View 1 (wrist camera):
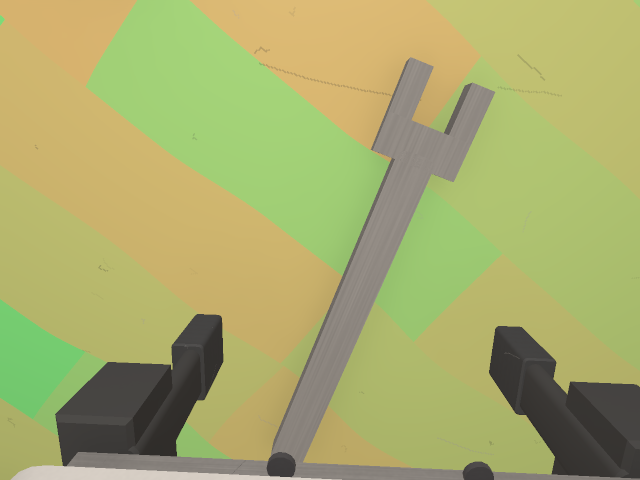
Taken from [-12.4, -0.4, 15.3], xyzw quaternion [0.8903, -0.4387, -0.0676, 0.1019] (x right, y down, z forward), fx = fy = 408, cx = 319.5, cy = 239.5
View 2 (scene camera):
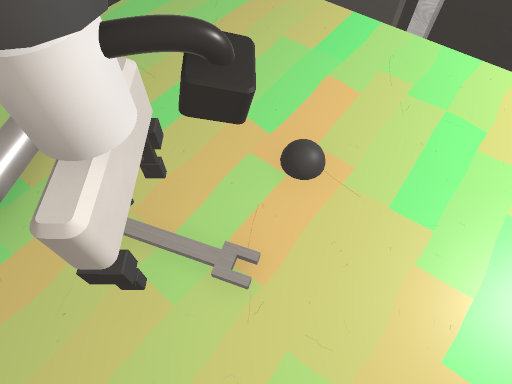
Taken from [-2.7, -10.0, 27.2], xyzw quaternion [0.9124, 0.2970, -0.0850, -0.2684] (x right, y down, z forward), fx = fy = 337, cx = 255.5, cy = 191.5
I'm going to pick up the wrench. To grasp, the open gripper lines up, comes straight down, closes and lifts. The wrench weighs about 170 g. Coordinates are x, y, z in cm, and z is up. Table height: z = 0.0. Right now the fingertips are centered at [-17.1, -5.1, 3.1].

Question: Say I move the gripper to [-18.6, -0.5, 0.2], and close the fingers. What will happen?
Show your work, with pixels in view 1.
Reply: Open fingertips: [124, 265] and [348, 274]
Their height above the table: 0.2 cm
Way in: a finger hits the wrench at [349, 298].
Answer: A finger hits the wrench on the way in.

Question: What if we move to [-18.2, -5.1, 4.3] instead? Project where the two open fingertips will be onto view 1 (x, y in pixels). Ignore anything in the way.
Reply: [192, 384] and [482, 396]

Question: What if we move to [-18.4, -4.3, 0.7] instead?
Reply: [204, 323] and [429, 332]

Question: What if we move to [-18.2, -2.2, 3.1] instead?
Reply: [133, 315] and [402, 325]
